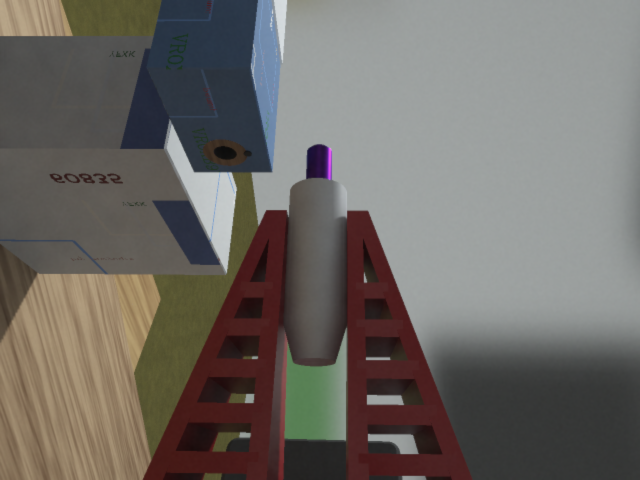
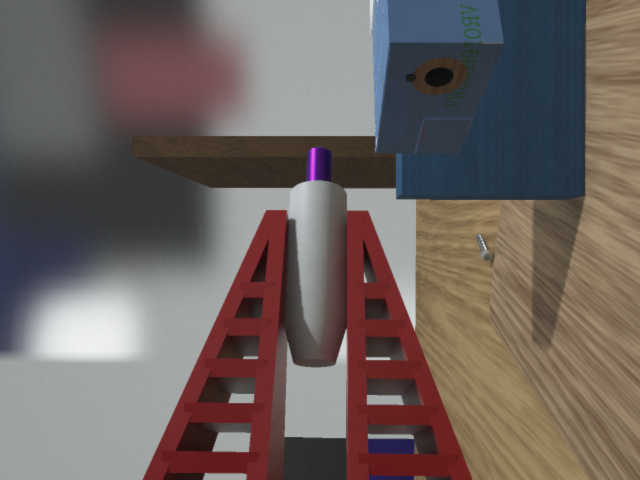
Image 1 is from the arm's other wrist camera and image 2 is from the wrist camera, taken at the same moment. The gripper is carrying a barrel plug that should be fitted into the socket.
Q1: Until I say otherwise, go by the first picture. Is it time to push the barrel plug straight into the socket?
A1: No. Shift the barrel plug 21.7 mm left and 17.4 mm away from the camera. Then guide it straight in.
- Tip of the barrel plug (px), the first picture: [319, 149]
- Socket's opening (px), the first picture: [225, 153]
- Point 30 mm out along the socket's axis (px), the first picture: [211, 262]
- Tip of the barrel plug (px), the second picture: [319, 151]
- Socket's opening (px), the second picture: [439, 77]
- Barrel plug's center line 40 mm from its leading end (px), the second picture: [315, 329]
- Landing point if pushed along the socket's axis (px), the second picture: [320, 118]
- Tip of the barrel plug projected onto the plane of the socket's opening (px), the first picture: [320, 117]
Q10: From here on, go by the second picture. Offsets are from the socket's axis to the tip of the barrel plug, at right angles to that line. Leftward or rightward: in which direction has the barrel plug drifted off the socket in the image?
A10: Leftward
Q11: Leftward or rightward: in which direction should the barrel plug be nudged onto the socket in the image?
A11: Rightward
